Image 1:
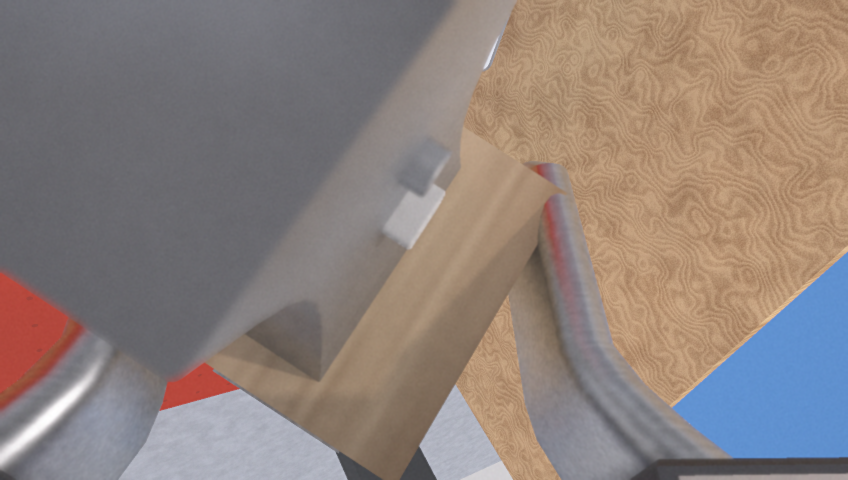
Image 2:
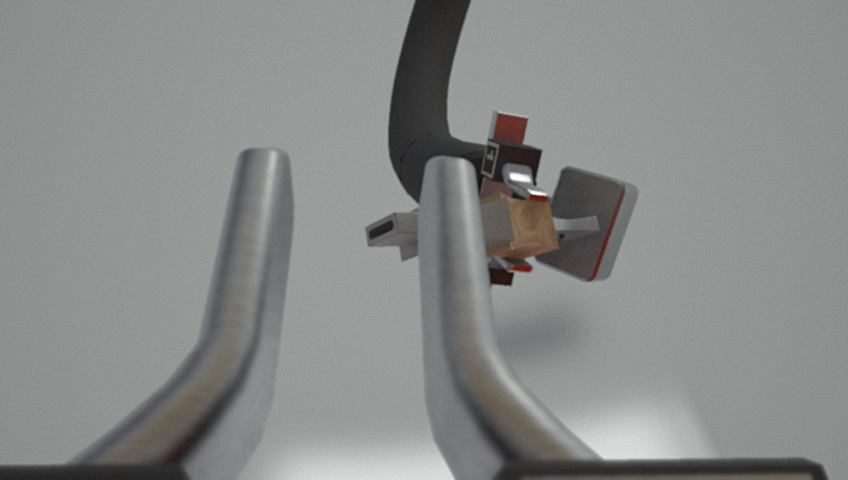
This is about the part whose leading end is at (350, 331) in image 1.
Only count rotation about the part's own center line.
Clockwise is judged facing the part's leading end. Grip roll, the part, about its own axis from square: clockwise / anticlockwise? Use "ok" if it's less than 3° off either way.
anticlockwise
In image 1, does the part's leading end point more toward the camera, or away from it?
away
